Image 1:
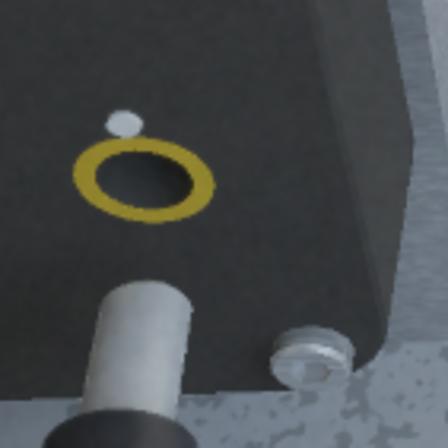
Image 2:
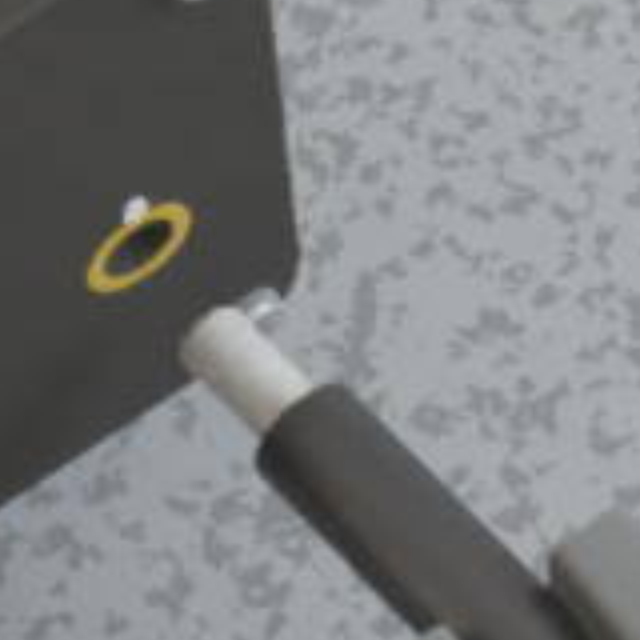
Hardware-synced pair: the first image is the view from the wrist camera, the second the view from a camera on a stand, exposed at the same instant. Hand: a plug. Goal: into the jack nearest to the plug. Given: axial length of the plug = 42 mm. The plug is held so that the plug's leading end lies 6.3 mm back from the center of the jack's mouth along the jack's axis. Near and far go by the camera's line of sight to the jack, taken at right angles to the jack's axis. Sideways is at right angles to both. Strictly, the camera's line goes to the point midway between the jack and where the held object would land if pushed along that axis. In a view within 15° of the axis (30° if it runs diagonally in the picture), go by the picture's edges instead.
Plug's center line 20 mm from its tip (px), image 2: (383,512)
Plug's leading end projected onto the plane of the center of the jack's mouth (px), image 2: (152,266)
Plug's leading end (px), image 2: (203,329)
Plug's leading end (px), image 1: (148,298)
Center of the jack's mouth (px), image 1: (144,180)
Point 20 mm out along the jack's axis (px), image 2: (301,449)
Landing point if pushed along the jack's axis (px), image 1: (169,216)
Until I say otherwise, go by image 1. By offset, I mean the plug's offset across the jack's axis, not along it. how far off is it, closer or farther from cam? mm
farther, 3.3 mm
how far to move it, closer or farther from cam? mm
closer, 3.3 mm
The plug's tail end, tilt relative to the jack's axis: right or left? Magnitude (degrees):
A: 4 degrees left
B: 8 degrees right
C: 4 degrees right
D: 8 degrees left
C
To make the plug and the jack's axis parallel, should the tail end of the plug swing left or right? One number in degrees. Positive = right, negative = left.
-4
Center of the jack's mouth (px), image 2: (138,247)
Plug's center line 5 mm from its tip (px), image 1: (136,366)
